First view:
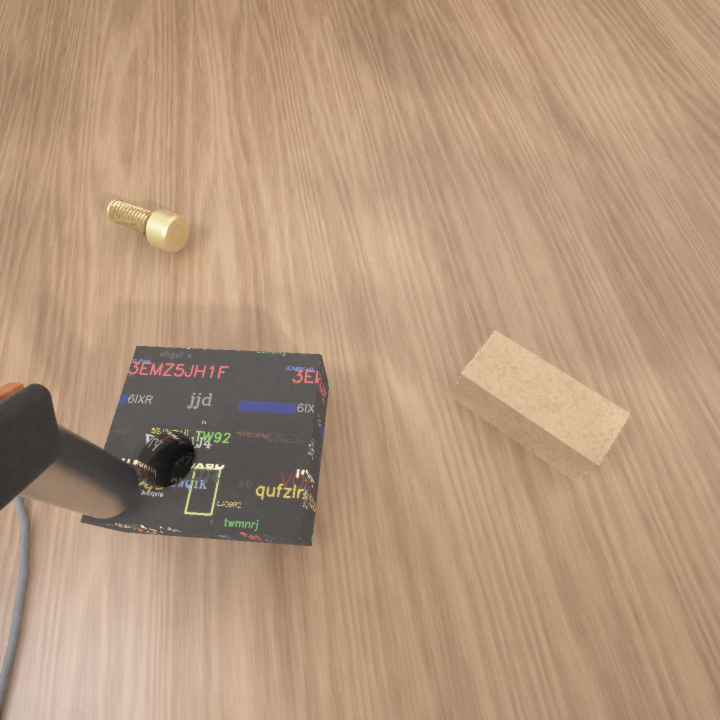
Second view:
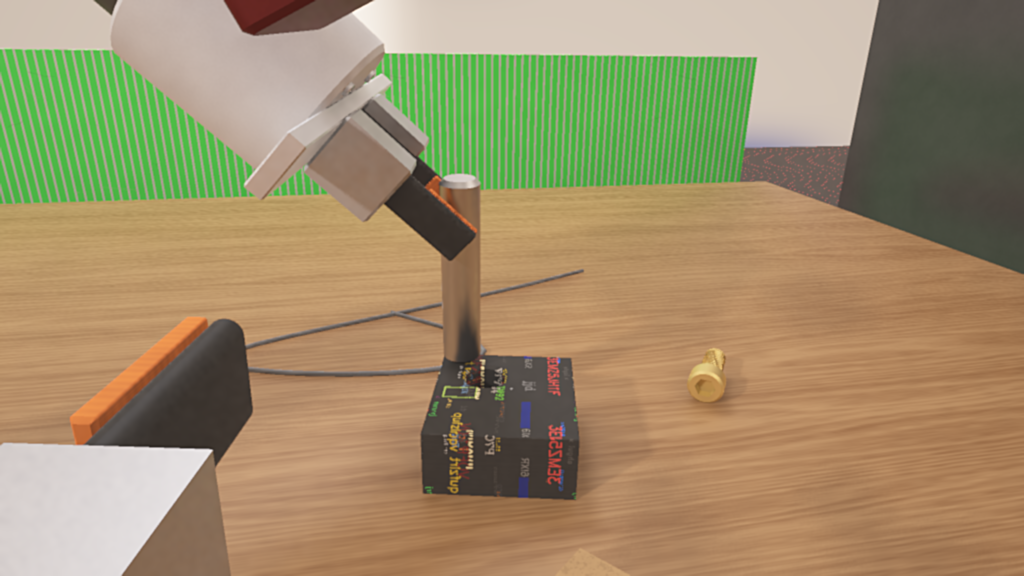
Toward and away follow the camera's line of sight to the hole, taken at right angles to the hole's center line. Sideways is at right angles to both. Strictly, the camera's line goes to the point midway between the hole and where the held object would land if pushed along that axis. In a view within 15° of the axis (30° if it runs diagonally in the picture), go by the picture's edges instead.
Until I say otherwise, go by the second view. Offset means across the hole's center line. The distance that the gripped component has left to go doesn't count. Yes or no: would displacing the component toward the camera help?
Yes

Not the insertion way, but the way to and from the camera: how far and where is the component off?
11.2 mm too far from the camera

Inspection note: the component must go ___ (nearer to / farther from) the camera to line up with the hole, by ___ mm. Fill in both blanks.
Nearer to, 11.2 mm

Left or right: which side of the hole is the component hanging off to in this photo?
left

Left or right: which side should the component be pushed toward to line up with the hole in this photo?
right

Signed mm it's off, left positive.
9.0 mm

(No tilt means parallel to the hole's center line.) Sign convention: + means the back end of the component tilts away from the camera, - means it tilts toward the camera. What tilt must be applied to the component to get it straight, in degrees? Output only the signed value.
+3
